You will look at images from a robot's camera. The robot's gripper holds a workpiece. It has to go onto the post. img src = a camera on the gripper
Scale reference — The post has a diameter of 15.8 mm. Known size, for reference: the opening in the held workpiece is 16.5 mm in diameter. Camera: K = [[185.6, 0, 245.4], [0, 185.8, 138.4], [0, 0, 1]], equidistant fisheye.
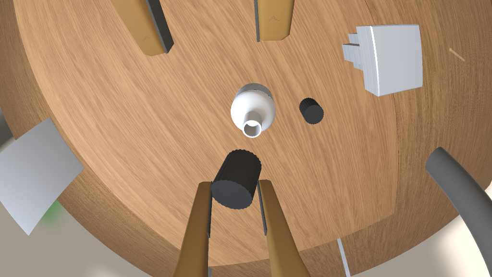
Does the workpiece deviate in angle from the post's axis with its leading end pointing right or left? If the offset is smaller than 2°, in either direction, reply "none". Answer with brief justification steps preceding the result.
Leading end at x=243, y=164
20 mm back along its center line: x=233, y=188
If it were straight, that would be at x=240, y=187
The difference has a component of 6.9 px left
At about 1.93 px/mm, that's 6.9 / 1.93 = 3.6 mm
Its tail end leans asin(3.6 / 20) = 10° that way, so its leading end points right
So: right

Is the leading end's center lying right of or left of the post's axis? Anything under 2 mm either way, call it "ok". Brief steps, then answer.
Leading end at x=243, y=164, post at x=252, y=129
Gap along the axis ≈ 43.3 mm
Pushed straight on, it lands at x=247, y=131
Its miss has a component of 4.6 px left
Scale that way ≈ 1.26 px/mm
Offset = 4.6 / 1.26 = 3.7 mm
So: left

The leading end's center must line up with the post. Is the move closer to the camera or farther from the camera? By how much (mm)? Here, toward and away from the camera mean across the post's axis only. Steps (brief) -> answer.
Leading end at x=243, y=164, post at x=252, y=129
Gap along the axis ≈ 43.3 mm
Pushed straight on, it lands at x=247, y=131
Its miss has a component of 2.6 px farther from the camera
Scale that way ≈ 1.12 px/mm
Offset = 2.6 / 1.12 = 2.3 mm
So: closer, 2.3 mm
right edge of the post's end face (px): x=261, y=130
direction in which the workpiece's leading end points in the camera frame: [0.24, -0.52, 0.82]
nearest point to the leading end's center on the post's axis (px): x=249, y=161
